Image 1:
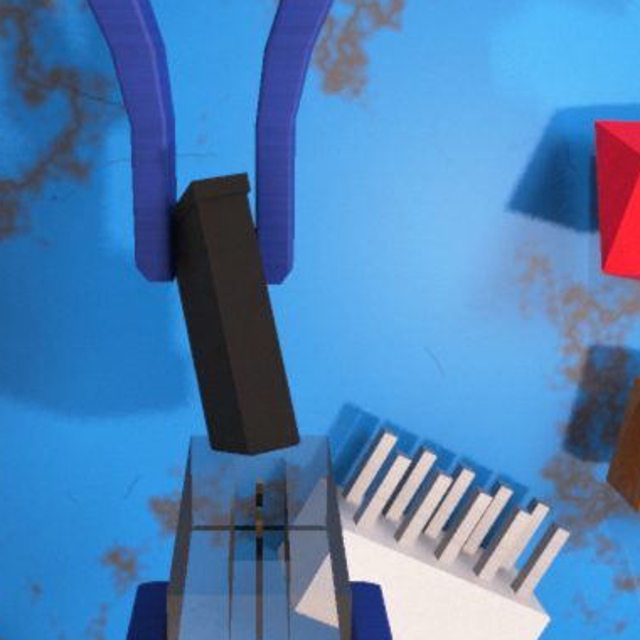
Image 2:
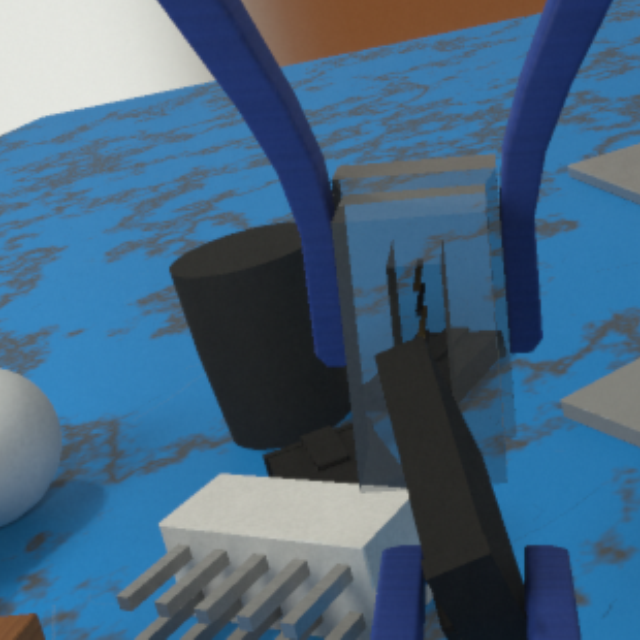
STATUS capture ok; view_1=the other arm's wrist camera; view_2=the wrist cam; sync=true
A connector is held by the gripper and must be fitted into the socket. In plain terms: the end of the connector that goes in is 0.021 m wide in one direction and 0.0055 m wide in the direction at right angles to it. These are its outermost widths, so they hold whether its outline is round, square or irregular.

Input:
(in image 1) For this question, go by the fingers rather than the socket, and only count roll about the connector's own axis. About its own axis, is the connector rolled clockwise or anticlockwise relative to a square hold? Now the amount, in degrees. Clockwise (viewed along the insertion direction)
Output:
Anticlockwise, 18°

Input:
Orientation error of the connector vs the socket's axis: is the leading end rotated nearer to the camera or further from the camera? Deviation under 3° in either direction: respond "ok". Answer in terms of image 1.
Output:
Nearer

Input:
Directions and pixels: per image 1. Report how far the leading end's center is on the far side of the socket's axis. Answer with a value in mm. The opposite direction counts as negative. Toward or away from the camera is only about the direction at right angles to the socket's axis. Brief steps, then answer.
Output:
Image 1: leading end at (252, 448), socket at (259, 503)
Image 2: leading end at (429, 404), socket at (421, 356)
Let g be the gap along the axis, d the offset away from image 1's camera, and s the offset to the right in image 1
s ≈ -0.8 mm
In image 1 it looks 6.0 mm out along the axis: 0.86 g + 0.5 d = 6.0
In image 2 it looks 5.1 mm out along the axis: 0.38 g + 0.91 d + 0.18 s = 5.1
Solving: g = 4.8 mm, d = 3.8 mm
Answer: +3.8

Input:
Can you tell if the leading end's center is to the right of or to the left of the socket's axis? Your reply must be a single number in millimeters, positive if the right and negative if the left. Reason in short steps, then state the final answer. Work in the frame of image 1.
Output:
Leading end at (252, 448), socket at (259, 503)
Gap along the axis ≈ 4.7 mm
Pushed straight in, it lands at (252, 485)
Its miss has a component of 6.9 px to the left
Scale that way ≈ 9.01 px/mm
Offset = 6.9 / 9.01 = 0.8 mm
Answer: -0.8

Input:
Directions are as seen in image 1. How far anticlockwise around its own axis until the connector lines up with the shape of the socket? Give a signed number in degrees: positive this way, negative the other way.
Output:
-16

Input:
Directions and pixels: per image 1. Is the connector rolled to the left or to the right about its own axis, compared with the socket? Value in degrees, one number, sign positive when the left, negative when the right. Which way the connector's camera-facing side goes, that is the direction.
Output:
-16
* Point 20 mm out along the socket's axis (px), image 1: (259, 331)
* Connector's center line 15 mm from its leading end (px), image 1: (224, 316)
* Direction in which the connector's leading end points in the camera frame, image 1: [0.21, 0.97, -0.12]
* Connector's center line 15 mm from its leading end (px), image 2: (461, 513)
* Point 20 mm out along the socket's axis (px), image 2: (413, 435)
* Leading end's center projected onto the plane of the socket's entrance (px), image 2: (431, 387)

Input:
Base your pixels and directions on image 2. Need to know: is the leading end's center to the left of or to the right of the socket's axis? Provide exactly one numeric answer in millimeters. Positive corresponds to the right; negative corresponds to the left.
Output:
+1.4

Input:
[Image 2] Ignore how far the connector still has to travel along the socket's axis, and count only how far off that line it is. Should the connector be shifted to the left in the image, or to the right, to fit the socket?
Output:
It should be shifted to the left.
